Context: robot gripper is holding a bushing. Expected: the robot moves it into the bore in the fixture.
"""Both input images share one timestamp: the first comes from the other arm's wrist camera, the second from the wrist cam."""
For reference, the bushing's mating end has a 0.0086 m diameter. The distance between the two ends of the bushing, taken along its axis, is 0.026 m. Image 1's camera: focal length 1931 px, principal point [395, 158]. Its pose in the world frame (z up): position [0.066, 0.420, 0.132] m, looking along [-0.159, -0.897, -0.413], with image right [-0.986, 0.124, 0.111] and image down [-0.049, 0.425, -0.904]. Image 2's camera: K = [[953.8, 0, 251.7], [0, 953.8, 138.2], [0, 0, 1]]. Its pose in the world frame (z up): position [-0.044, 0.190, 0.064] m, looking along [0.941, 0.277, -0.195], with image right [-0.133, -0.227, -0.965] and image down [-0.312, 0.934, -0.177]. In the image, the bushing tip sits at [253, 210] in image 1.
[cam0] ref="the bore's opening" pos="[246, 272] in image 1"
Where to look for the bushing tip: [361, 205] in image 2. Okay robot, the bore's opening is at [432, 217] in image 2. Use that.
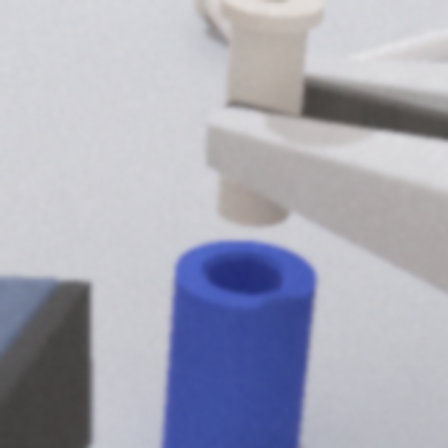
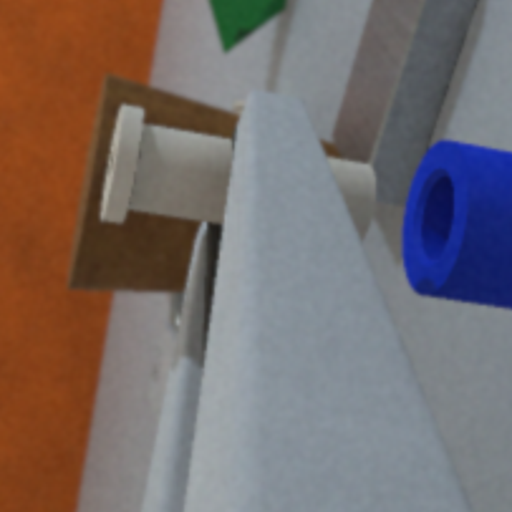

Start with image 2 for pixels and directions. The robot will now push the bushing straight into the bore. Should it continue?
Yes. It's lined up and straight, so push it straight in.
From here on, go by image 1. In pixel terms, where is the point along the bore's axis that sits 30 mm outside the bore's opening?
[267, 33]
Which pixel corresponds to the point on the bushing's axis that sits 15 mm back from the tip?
[263, 90]
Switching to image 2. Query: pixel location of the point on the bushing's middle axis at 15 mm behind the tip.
[221, 181]
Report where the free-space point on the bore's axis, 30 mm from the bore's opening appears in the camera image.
[155, 168]
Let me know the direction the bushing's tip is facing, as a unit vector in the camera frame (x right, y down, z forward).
[0.97, 0.18, 0.19]
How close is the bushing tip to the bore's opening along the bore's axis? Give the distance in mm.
8.1 mm
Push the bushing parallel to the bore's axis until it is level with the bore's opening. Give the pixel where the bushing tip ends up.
[433, 217]
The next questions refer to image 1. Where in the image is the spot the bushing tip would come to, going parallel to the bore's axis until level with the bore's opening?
[247, 272]
